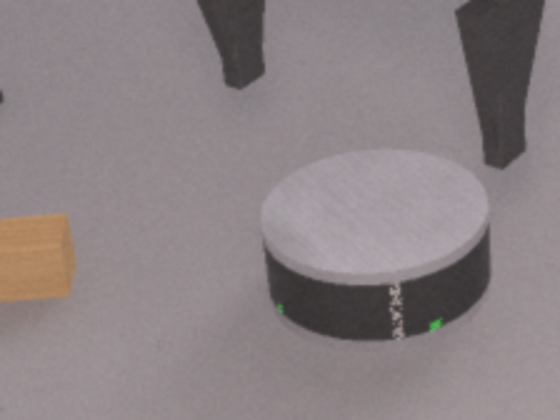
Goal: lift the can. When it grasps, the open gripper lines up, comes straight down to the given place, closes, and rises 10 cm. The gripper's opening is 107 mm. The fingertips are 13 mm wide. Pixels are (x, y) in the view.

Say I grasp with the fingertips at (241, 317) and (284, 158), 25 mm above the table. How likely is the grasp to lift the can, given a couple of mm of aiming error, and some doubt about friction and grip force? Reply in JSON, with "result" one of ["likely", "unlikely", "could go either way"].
{"result": "unlikely"}
